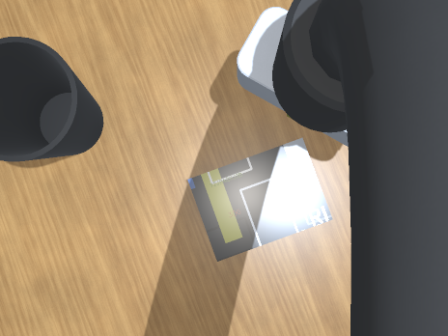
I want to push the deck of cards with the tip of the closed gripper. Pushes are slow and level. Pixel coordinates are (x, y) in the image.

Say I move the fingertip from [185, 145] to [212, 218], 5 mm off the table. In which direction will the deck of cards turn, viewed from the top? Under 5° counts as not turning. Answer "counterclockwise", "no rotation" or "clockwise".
counterclockwise
